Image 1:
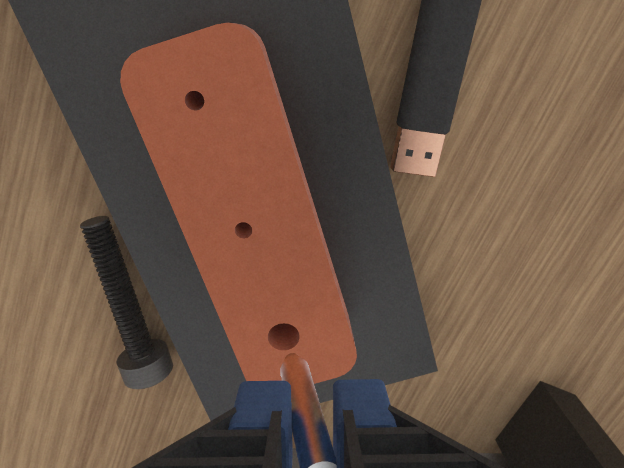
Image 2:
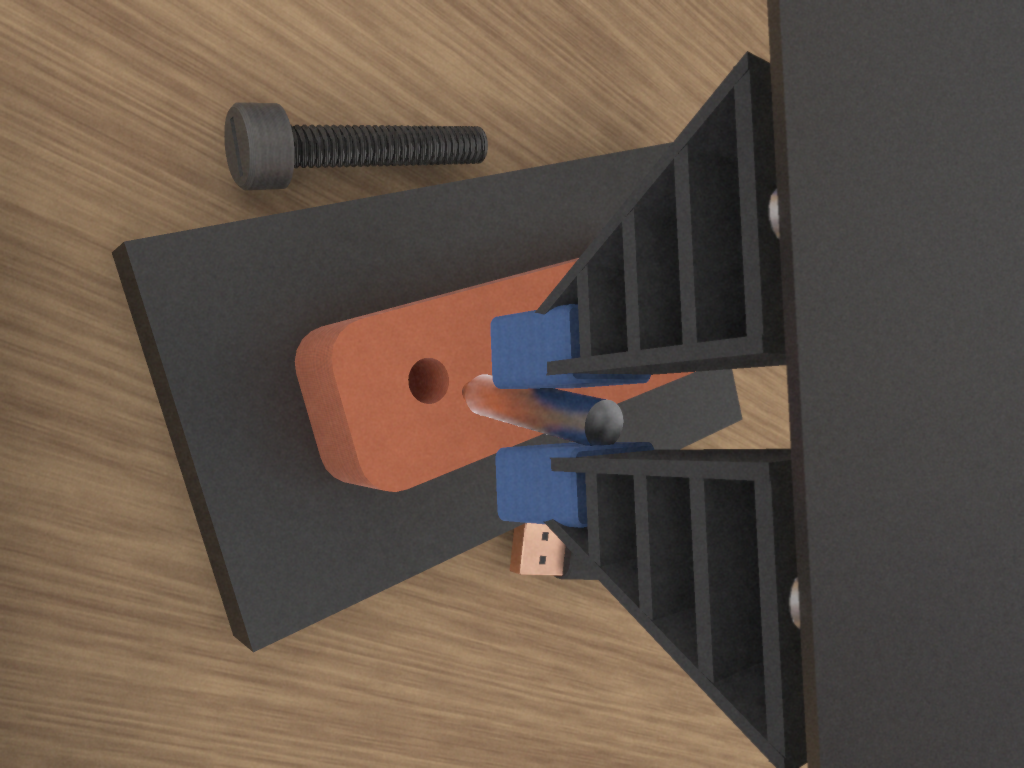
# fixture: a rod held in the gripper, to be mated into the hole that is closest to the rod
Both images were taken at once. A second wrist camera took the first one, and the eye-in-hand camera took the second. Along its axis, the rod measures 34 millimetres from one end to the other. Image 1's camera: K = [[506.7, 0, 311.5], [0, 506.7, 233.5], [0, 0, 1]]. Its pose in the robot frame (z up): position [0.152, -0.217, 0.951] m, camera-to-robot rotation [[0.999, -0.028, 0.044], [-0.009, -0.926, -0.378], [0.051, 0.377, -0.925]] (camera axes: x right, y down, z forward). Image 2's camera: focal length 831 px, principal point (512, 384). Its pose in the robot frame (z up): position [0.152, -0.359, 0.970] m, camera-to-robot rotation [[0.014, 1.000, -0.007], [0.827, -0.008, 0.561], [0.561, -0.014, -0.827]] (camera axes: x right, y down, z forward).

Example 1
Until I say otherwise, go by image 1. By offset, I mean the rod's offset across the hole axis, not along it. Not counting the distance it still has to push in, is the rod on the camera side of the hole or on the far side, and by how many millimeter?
On the camera side, 1.5 mm.
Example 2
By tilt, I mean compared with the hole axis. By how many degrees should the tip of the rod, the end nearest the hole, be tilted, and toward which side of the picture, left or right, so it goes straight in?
8° to the right
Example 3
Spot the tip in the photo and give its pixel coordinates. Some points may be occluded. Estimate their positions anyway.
(291, 359)
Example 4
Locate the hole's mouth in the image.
(283, 337)
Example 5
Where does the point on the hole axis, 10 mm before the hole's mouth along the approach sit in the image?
(283, 361)
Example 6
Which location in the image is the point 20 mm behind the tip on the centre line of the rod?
(307, 420)
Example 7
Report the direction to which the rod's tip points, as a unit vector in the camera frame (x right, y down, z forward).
[-0.18, -0.37, 0.91]
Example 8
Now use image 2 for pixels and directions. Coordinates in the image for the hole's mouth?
(428, 380)
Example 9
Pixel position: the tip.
(470, 391)
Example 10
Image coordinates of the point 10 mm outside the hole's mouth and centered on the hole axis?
(458, 379)
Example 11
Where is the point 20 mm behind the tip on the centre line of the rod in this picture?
(542, 409)
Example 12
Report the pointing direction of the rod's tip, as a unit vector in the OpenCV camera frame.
[-0.56, -0.12, 0.82]
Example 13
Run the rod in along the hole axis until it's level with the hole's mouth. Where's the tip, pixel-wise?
(436, 392)
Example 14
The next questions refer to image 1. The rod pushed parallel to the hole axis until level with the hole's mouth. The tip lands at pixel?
(291, 331)
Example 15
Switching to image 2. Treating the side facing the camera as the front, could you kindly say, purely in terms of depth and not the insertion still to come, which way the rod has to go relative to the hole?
Toward the front
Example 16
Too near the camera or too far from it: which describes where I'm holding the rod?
Too far from it.
